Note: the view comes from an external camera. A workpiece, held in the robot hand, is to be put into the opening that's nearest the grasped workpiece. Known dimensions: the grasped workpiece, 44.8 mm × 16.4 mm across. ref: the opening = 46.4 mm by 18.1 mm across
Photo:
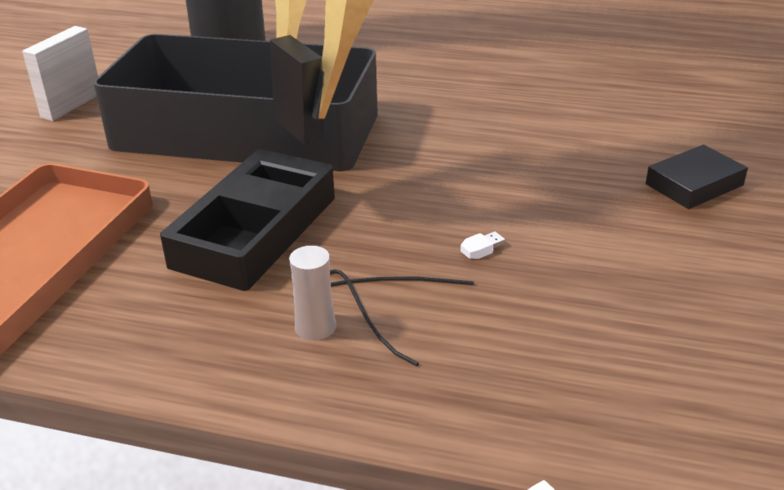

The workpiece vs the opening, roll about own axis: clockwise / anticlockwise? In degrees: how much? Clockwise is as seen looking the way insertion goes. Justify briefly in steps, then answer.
Across its bottom, its midline runs from [289, 132] to [308, 126]
Matched to the opening, that would run from [293, 134] to [304, 124]
So it's rolled about 31° clockwise
Answer: Clockwise, 31°

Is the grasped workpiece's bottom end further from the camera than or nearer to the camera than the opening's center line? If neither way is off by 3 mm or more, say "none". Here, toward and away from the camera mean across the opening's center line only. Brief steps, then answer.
Bottom at [298, 129], opening at [281, 173]
Gap along the axis ≈ 39.2 mm
Pushed straight in, it lands at [302, 175]
Its miss has a component of 3.8 px nearer to the camera
Scale that way ≈ 0.67 px/mm
Offset = 3.8 / 0.67 = 5.7 mm
Answer: Nearer

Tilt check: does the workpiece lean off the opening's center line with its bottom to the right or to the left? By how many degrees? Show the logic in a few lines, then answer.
Bottom at [298, 129]
50 mm back along its center line: [296, 66]
If it were straight, that would be at [293, 65]
The difference has a component of 3.1 px to the right
At about 1.44 px/mm, that's 3.1 / 1.44 = 2.2 mm
Its back end leans asin(2.2 / 50) = 3° that way, so its bottom points to the left
Answer: Left, 3°

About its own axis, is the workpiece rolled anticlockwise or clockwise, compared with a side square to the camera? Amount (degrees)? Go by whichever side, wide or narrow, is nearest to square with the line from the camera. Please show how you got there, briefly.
Across its bottom, its midline runs from [289, 132] to [308, 126]
Square to the camera, that would run from [287, 129] to [310, 129]
So it's rolled about 29° anticlockwise
Answer: Anticlockwise, 29°

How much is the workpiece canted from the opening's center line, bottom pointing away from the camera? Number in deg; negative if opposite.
1

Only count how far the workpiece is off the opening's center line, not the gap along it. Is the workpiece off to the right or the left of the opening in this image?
The right
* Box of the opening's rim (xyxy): [248, 162, 313, 185]
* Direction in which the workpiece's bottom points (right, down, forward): [-0.03, 0.80, 0.59]
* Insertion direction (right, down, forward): [0.02, 0.82, 0.58]
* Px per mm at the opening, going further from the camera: 0.7
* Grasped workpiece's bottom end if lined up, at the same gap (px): [276, 127]
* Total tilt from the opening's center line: 3°
